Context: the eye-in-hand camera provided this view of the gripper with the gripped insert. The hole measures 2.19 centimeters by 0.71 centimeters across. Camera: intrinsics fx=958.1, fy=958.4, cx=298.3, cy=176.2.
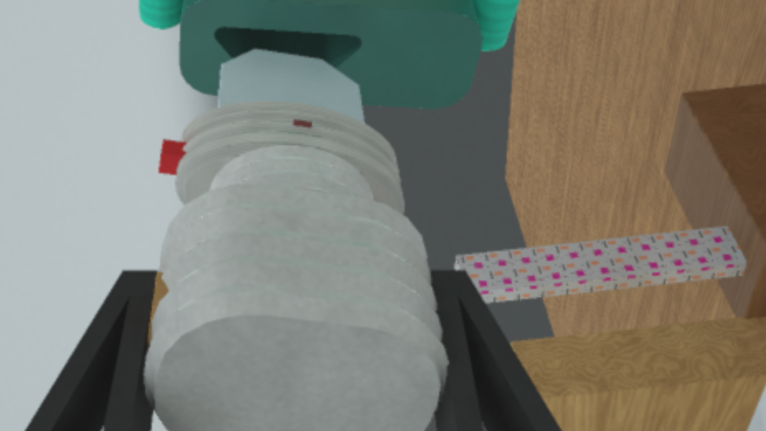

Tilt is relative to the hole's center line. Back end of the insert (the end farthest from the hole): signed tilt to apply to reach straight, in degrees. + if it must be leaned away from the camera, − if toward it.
7°

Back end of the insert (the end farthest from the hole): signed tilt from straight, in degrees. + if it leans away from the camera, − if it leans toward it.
-7°

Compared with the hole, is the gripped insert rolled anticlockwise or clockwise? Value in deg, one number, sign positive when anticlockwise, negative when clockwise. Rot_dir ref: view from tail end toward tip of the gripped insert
-6

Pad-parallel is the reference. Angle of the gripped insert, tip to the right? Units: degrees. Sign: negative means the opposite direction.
-1

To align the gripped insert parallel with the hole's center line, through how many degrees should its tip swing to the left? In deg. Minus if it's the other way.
0

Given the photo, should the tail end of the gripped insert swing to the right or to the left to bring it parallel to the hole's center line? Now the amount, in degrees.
0 degrees
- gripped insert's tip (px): (287, 61)
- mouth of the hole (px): (287, 51)
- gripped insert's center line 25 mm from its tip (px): (290, 158)
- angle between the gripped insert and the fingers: 7 degrees
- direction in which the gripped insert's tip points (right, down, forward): [-0.02, -0.58, 0.81]
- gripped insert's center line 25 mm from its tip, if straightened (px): (289, 176)
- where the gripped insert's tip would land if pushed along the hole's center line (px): (287, 51)
